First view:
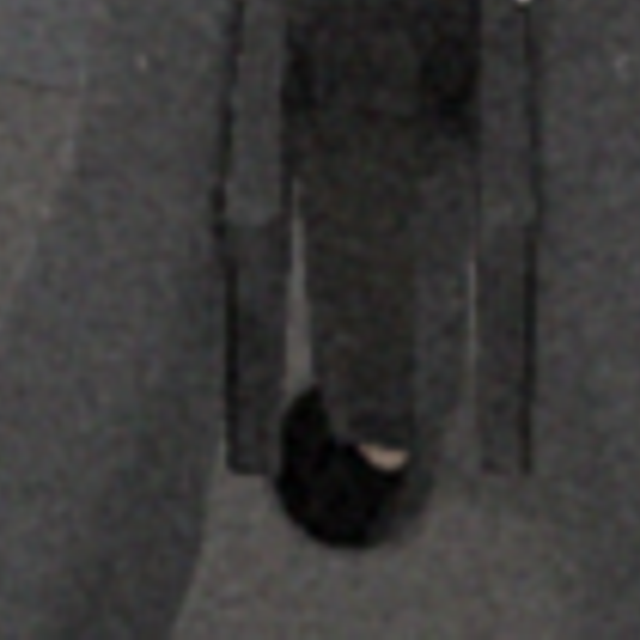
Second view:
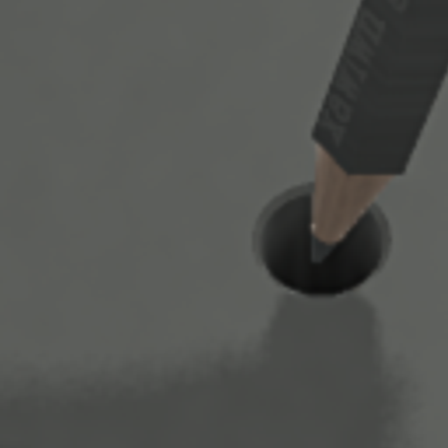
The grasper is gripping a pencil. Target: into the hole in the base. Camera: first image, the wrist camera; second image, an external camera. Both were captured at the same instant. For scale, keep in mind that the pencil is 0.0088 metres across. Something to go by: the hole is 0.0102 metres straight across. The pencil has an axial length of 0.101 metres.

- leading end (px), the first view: (389, 462)
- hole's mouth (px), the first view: (354, 461)
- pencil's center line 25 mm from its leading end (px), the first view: (387, 336)
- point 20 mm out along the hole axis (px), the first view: (381, 450)
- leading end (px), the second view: (316, 258)
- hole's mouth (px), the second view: (321, 239)
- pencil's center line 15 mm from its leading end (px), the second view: (360, 149)
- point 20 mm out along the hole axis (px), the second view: (317, 96)
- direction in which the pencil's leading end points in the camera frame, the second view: [-0.20, 0.53, 0.82]
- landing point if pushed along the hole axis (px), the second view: (316, 260)
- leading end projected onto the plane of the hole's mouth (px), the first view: (388, 463)
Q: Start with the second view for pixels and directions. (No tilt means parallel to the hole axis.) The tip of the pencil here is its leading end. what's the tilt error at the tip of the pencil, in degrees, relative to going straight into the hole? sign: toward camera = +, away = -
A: +2.4°
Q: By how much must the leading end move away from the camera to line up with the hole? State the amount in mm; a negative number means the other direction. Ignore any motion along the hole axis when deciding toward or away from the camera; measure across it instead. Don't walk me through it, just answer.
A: 2.0
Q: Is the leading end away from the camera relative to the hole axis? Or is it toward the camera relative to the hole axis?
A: toward
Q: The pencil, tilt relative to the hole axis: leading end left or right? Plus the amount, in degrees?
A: left, 14.1°
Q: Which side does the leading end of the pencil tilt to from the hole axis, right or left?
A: left
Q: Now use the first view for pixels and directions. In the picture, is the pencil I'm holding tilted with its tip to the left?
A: No
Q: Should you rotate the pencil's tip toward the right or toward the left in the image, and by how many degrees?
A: Toward the left, 4.8°
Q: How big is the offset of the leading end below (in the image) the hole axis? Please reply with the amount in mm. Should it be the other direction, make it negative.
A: 0.1
